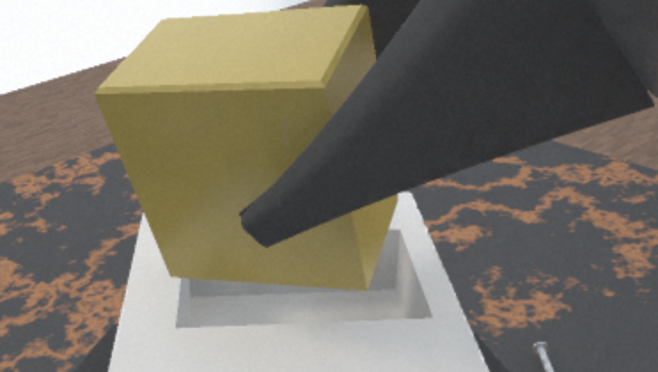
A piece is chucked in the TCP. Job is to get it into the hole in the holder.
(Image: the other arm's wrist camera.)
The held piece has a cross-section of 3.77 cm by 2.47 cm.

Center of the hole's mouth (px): (298, 273)
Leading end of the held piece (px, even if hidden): (286, 240)
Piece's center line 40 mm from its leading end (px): (232, 47)
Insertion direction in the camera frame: [0.00, 0.87, 0.49]
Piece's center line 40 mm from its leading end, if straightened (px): (284, 27)
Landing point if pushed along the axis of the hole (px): (287, 278)
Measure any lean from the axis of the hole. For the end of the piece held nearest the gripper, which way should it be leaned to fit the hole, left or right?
right
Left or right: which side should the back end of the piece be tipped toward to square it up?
Right
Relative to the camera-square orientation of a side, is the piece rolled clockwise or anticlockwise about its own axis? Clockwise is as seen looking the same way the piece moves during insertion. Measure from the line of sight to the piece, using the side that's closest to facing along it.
Clockwise
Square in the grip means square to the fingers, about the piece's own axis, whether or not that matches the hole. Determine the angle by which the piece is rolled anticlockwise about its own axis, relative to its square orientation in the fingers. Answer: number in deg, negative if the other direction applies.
-24
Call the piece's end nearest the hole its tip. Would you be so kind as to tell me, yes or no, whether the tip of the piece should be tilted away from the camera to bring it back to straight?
No
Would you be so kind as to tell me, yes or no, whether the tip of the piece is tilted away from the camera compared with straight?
Yes
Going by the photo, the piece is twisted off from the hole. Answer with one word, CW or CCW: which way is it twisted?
CW
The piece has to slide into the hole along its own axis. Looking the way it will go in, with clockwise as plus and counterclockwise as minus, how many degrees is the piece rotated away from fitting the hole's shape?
+23°
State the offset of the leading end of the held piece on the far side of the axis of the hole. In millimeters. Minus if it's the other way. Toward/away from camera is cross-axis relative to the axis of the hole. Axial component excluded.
-2
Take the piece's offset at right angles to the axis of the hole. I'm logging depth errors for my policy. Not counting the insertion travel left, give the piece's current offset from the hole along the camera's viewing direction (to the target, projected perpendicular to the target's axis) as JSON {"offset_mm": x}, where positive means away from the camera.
{"offset_mm": -2}
